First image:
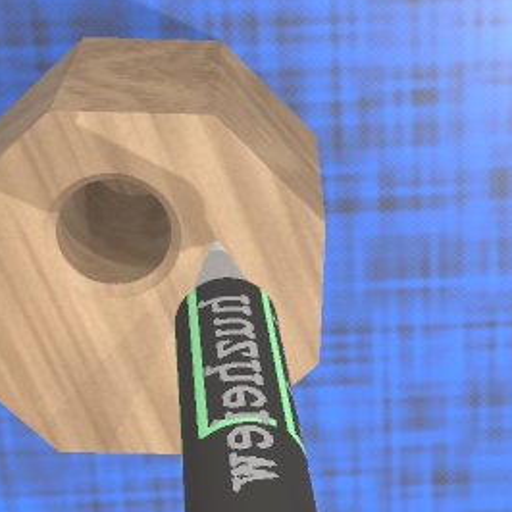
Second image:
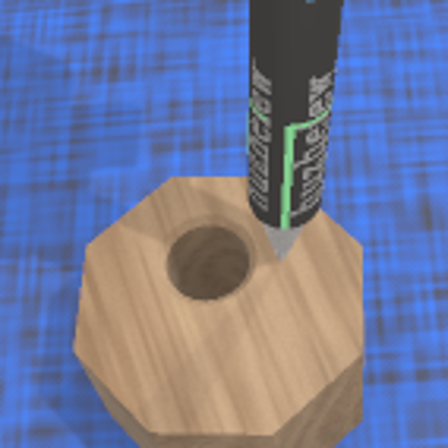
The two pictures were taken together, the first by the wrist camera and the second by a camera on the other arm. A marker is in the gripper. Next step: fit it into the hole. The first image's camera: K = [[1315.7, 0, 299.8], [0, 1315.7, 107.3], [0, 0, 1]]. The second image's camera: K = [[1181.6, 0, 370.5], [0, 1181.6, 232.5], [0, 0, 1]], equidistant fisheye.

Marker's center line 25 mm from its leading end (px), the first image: (224, 316)
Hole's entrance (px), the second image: (206, 258)
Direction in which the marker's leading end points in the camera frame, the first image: [-0.12, -0.33, 0.94]
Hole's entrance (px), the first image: (112, 236)
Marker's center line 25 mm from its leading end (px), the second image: (284, 202)
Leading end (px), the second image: (281, 257)
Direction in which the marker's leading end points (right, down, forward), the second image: [-0.09, 0.48, 0.87]
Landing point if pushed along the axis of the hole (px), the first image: (215, 241)
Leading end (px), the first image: (215, 245)
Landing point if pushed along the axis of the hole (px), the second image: (281, 260)

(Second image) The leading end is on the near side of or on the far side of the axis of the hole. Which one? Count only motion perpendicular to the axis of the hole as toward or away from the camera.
Near side

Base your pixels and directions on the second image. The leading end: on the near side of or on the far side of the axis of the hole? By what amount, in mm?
4.4 mm to the near side
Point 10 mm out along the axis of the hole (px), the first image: (105, 263)
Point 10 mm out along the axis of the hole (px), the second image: (201, 237)

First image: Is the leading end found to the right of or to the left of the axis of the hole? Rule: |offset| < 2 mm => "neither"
Right

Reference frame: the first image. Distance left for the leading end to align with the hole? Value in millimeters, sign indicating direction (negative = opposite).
17.2
